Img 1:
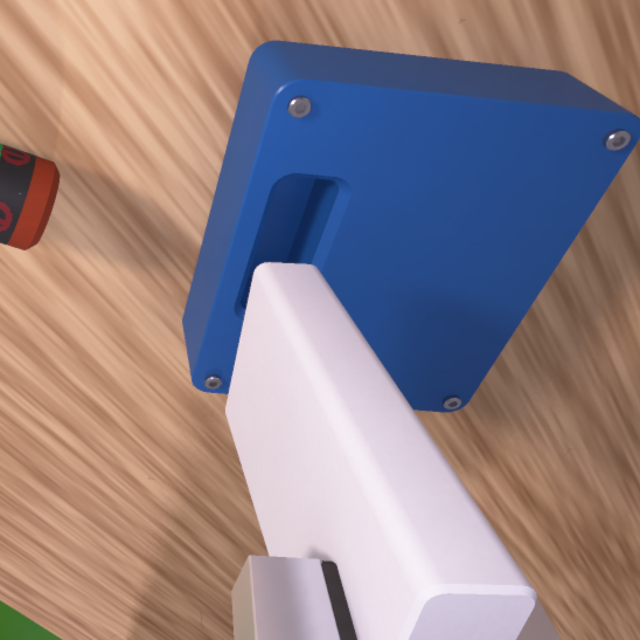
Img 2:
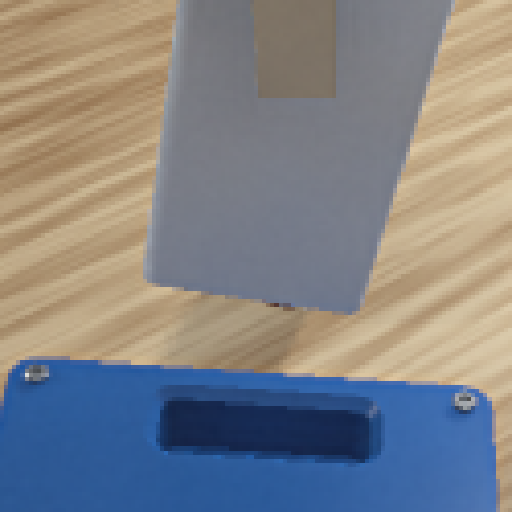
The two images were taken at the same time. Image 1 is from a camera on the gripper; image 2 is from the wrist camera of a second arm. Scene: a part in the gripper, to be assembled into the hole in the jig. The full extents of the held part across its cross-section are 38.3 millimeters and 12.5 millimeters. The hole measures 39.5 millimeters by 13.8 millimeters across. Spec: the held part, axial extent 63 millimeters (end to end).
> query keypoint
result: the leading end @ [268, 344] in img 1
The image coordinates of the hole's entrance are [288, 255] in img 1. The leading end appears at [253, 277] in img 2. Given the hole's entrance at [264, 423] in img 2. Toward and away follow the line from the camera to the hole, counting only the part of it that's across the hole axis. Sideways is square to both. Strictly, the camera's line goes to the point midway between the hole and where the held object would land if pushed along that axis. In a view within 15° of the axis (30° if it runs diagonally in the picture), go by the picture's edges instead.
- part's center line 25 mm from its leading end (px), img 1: [312, 441]
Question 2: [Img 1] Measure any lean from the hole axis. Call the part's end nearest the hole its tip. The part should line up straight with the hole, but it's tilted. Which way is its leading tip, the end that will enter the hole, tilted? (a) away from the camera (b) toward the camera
a
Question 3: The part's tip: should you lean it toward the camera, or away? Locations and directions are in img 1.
toward
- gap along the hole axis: 25.7 mm
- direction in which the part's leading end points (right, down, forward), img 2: [-0.18, 0.58, 0.79]
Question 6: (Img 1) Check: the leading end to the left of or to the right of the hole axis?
left
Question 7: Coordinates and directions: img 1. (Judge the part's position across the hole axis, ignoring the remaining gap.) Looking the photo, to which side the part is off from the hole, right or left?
Left
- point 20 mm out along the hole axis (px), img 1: [313, 315]
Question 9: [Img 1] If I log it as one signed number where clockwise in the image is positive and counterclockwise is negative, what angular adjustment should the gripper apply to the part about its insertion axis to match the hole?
2.1°
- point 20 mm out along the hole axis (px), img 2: [268, 342]
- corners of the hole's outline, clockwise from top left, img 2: [162, 390], [371, 404], [370, 457], [154, 443]
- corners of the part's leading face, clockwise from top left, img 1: [257, 262], [317, 265], [278, 416], [225, 414]
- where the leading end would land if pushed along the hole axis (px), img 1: [243, 262]
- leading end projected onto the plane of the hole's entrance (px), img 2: [249, 385]
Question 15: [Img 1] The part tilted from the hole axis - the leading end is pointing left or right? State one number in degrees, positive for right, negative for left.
-5.2
